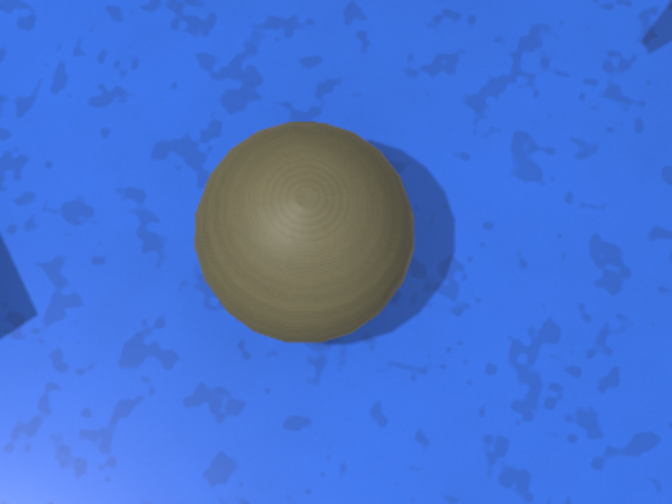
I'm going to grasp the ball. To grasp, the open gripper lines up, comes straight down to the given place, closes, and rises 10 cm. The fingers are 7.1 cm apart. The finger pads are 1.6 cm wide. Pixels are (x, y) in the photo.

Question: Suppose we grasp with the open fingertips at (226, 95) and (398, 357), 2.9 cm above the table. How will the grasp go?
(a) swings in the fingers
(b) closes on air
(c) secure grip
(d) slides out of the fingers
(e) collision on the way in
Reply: c
